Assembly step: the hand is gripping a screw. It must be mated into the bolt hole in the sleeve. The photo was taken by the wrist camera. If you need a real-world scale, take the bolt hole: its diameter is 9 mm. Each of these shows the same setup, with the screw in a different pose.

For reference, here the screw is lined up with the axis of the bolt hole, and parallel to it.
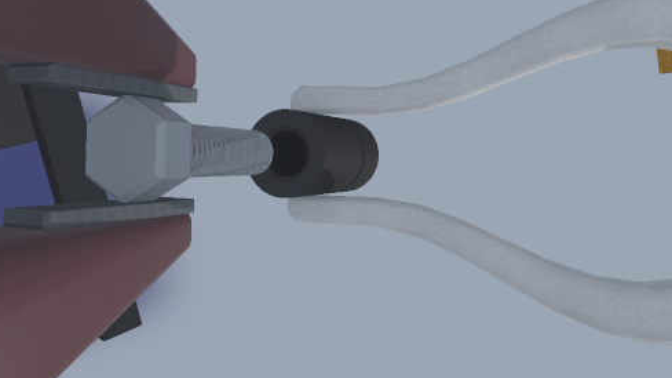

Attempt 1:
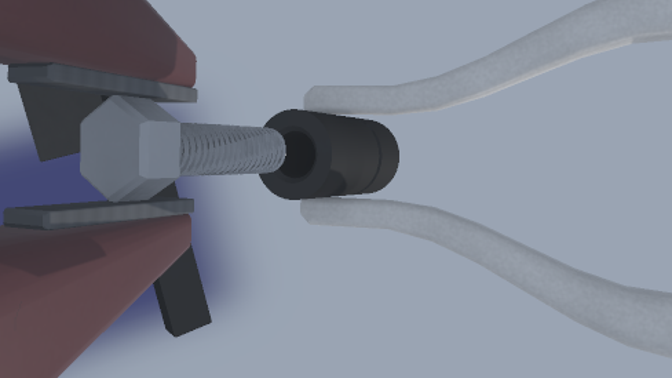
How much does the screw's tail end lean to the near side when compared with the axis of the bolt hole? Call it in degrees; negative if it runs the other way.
-2
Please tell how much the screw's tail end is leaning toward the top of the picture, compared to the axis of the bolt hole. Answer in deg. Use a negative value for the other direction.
-1
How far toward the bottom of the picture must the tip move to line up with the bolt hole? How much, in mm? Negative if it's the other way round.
0.6
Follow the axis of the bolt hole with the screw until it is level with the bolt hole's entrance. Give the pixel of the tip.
(299,151)
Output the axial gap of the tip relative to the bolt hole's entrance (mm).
10.0 mm

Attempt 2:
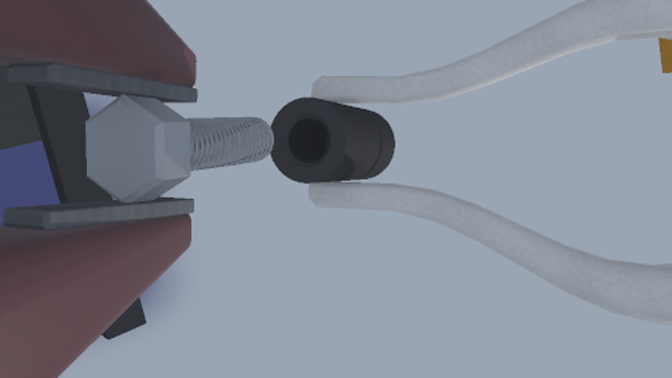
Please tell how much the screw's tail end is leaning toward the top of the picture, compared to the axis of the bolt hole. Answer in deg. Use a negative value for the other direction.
-4
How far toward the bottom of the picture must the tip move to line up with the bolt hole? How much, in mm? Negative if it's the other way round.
-0.5
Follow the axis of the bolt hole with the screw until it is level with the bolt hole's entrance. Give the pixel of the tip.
(297,142)
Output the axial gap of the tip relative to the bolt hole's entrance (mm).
17.0 mm

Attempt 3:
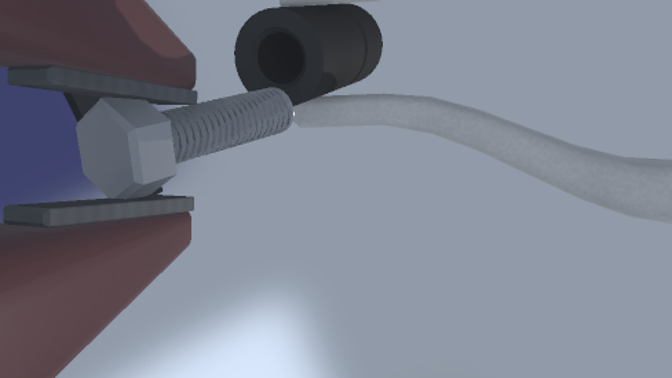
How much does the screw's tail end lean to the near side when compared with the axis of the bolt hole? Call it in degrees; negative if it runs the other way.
-13
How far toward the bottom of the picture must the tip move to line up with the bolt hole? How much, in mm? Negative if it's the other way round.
-8.3
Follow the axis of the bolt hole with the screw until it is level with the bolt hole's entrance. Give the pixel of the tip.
(284,107)
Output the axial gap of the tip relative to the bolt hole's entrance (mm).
2.6 mm
